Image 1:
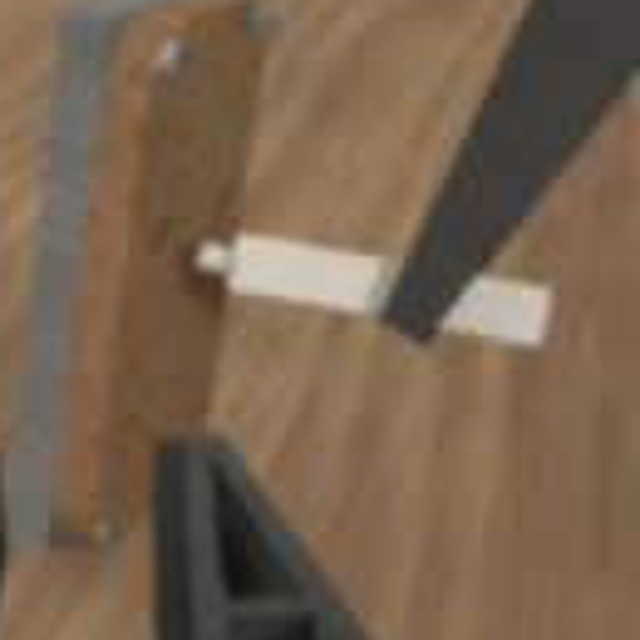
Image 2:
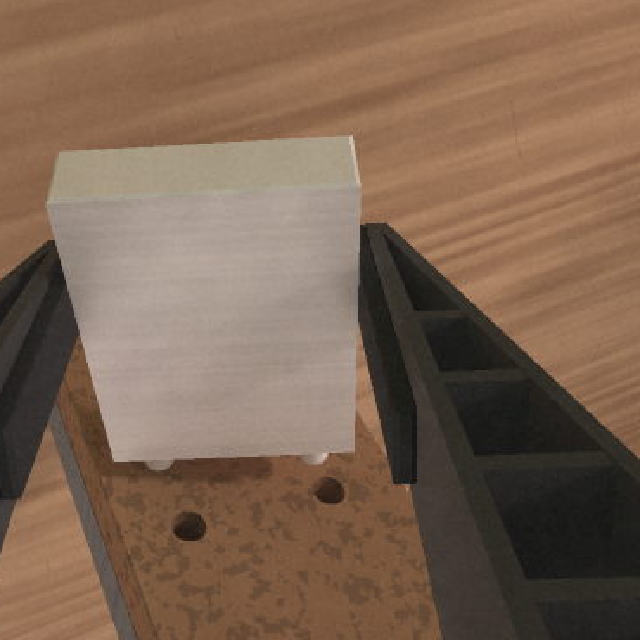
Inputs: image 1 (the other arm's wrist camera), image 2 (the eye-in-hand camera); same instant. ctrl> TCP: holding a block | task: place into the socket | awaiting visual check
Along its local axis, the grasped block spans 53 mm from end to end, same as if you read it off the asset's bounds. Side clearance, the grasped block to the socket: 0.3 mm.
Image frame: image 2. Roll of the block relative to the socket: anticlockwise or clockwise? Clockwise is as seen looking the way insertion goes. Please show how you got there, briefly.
Across its leading end, its midline runs from [146, 460] to [327, 453]
Matched to the socket, that would run from [150, 491] to [317, 424]
So it's rolled about 23° clockwise
Answer: Clockwise
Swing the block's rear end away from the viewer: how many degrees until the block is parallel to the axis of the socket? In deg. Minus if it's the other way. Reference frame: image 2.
+10
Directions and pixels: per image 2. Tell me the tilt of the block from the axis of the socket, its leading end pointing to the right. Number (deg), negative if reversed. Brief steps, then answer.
Leading end at [236, 457]
50 mm back along its center line: [204, 188]
If it were straight, that would be at [311, 159]
The difference has a component of 91.3 px to the left
At about 9.2 px/mm, that's 91.3 / 9.2 = 9.9 mm
Its rear end leans asin(9.9 / 50) = 11° that way, so its leading end points to the right
Answer: +11
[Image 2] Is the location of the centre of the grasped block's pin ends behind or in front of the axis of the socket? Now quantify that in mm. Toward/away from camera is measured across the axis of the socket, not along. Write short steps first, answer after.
Image 2: leading end at [236, 457], socket at [261, 507]
Image 1: leading end at [207, 258], socket at [193, 217]
Let g be the gap along the axis, d the offset away from image 2's camera, and s the offset to the right in image 2
s ≈ -5.1 mm
In image 2 it looks 5.3 mm out along the axis: 0.63 g + 0.78 d + 0.02 s = 5.3
In image 1 it looks 4.2 mm out along the axis: 0.92 g - 0.1 d - 0.37 s = 4.2
Solving: g = 3.0 mm, d = 4.5 mm
Answer: Behind, 4.5 mm
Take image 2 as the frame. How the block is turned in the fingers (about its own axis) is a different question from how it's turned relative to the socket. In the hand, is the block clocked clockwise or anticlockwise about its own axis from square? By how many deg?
0°
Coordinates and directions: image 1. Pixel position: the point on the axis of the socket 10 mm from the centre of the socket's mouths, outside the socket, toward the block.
[249, 234]
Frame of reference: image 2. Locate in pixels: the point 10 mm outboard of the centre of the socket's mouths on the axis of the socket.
[274, 459]
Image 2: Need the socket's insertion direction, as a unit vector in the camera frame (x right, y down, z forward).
[-0.16, 0.82, 0.55]
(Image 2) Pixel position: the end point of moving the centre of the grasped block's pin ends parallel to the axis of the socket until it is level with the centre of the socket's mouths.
[232, 471]
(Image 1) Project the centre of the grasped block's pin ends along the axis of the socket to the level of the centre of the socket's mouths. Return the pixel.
[191, 253]
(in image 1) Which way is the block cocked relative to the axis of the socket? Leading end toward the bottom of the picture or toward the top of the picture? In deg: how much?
Down, 7°
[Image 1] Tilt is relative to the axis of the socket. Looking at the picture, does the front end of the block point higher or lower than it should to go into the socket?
lower
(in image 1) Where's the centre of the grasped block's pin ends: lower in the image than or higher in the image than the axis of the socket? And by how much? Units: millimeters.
Lower, 5.7 mm
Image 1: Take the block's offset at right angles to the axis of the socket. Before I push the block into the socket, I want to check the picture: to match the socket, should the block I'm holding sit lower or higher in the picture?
higher
